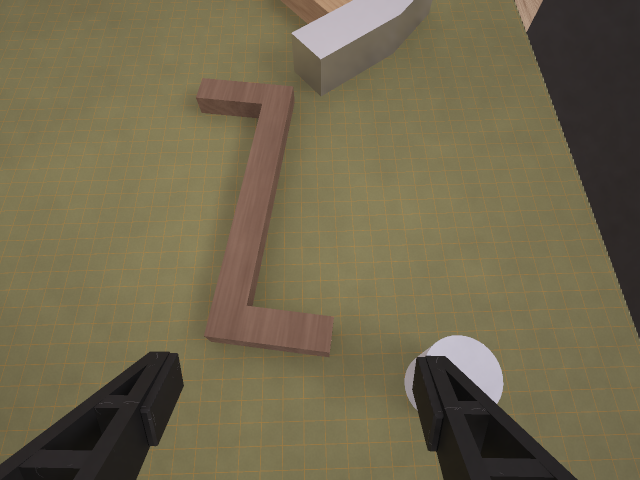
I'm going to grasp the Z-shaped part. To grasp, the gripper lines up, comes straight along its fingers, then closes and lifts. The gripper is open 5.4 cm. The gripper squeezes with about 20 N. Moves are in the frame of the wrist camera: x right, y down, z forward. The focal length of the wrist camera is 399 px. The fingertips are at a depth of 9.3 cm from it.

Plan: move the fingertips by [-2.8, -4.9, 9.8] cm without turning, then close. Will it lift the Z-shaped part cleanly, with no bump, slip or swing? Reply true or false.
true

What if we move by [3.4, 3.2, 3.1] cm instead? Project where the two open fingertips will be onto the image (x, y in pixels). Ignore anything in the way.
[326, 437] and [500, 440]

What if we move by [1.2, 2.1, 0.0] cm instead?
[233, 459] and [465, 463]

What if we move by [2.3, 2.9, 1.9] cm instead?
[288, 449] and [482, 453]

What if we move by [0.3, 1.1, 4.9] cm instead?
[237, 355] and [390, 358]

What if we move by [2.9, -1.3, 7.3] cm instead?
[311, 280] and [441, 282]

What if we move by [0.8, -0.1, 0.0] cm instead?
[217, 366] and [449, 370]
